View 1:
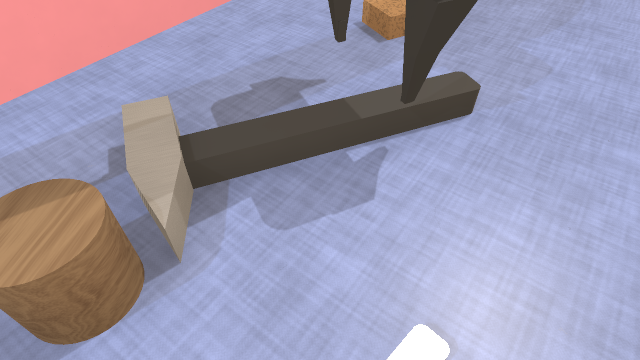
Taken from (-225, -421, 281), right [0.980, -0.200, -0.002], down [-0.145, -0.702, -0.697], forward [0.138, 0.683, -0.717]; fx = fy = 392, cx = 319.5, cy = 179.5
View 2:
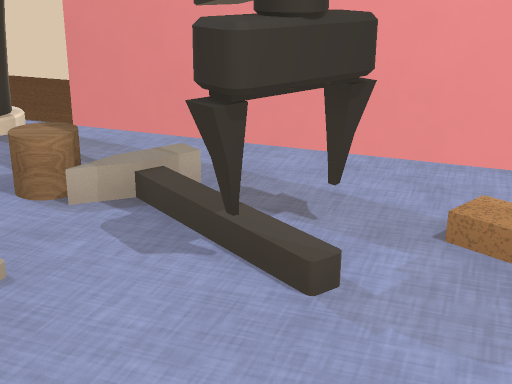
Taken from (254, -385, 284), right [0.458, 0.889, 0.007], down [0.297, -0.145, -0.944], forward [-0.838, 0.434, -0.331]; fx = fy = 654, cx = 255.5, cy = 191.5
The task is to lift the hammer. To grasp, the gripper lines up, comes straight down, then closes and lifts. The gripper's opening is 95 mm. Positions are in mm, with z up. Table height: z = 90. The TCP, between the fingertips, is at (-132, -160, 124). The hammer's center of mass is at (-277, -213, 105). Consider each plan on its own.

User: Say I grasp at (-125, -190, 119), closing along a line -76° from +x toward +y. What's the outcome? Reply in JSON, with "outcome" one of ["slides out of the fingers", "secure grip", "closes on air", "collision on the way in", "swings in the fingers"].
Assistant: {"outcome": "closes on air"}

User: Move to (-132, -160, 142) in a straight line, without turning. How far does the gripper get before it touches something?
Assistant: All the way
